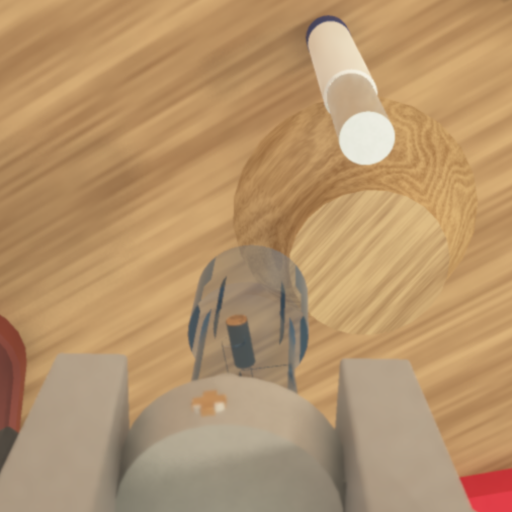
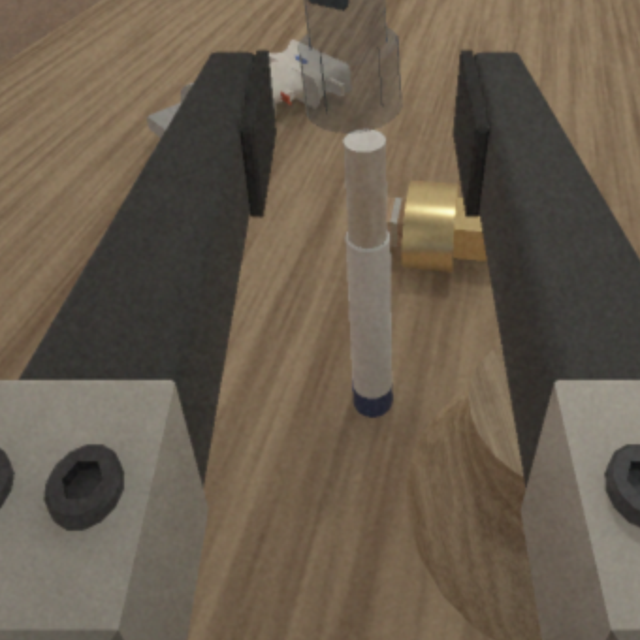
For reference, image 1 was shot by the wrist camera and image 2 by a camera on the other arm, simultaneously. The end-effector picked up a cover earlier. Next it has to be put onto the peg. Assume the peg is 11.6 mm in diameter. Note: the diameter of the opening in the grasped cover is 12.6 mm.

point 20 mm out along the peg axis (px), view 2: (362, 76)
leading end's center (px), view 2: (354, 107)
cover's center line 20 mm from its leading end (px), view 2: (346, 24)
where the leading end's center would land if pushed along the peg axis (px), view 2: (358, 214)
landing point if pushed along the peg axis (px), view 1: (251, 233)
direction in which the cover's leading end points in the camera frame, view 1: [0.04, -0.39, 0.92]
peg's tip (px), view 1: (367, 138)
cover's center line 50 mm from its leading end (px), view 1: (235, 456)
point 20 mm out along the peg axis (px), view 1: (379, 170)
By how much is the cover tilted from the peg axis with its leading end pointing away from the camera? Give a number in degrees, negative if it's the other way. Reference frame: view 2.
1.9
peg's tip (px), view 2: (364, 140)
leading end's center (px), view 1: (252, 295)
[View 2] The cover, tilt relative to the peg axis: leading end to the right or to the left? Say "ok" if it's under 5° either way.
ok
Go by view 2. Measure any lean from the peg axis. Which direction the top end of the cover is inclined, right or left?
It is inclined to the left.
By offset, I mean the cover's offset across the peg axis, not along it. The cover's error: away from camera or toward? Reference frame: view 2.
Toward the camera.
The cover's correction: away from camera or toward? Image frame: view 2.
Away from the camera.
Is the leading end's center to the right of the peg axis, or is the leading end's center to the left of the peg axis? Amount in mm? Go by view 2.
left, 2.3 mm
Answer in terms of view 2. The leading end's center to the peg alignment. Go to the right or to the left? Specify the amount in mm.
right, 2.3 mm
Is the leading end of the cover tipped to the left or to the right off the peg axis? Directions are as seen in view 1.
right
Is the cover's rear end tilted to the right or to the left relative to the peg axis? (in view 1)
left
